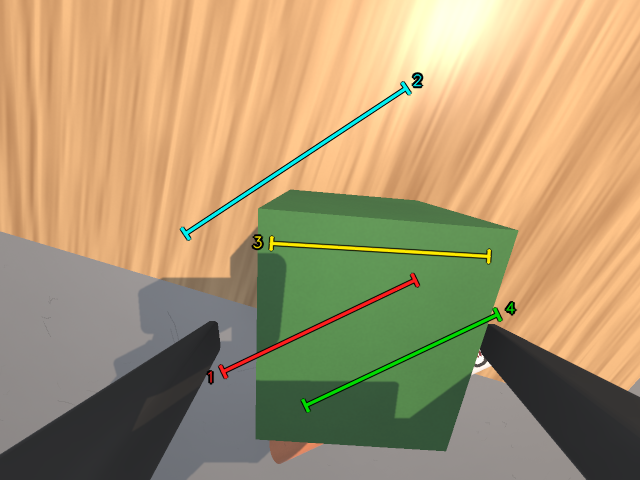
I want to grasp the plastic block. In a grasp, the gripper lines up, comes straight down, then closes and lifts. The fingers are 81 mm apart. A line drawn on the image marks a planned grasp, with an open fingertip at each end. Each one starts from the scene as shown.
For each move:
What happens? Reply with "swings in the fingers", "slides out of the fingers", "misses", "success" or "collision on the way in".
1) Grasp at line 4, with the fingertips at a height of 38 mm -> slides out of the fingers
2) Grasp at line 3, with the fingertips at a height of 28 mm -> success
